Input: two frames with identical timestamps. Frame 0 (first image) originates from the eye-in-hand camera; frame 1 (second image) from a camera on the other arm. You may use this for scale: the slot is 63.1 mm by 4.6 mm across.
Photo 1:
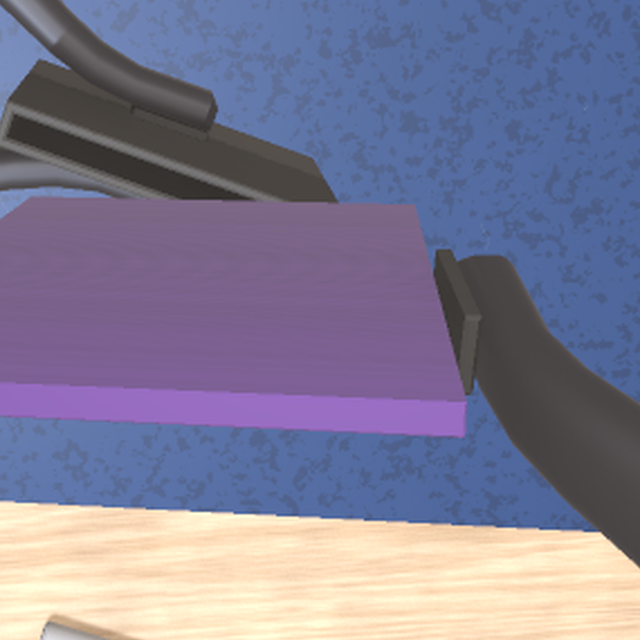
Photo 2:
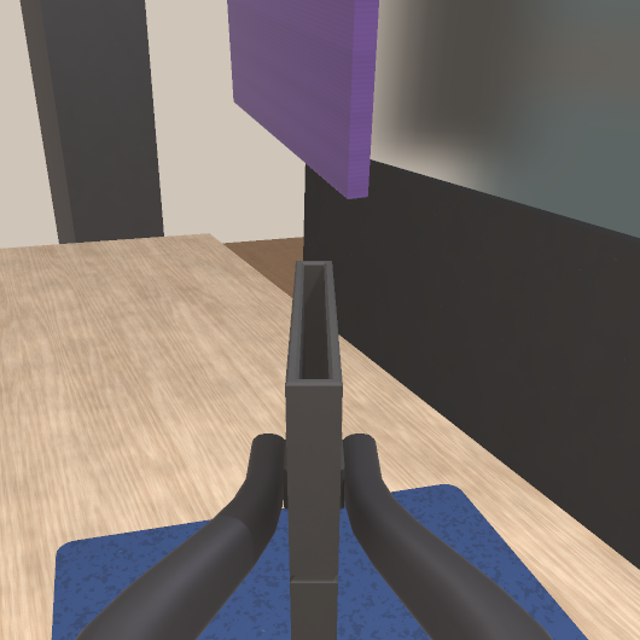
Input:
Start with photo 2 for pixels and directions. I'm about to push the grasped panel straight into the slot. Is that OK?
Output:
No. Swing the grasped panel's tail end 9° away from the camera, pivoting on its leading end. Turn it 21° clockwise, as seen from its tail end. Move the grasped panel 4 mm right and 6 mm towards the camera. Then guide it straight in.
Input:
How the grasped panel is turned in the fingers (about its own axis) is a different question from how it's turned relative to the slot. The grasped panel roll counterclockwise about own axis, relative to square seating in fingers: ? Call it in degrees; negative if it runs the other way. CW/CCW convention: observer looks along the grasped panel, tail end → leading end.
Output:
0
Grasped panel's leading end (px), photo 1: (219, 210)
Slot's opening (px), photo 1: (173, 184)
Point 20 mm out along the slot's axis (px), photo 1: (174, 210)
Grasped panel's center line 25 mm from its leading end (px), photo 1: (200, 244)
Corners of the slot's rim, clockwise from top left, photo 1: (14, 114), (337, 229), (327, 252), (6, 137)
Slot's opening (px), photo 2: (313, 307)
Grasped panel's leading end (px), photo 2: (288, 141)
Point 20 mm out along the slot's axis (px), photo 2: (313, 198)
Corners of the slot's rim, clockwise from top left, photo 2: (304, 262), (323, 262), (329, 377), (298, 377)
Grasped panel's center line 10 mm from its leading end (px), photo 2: (287, 78)
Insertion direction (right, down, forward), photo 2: [0.00, 0.87, 0.50]
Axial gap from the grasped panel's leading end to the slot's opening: 29 mm
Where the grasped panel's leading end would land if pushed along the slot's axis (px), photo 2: (291, 297)
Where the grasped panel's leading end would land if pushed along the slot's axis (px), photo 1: (212, 172)
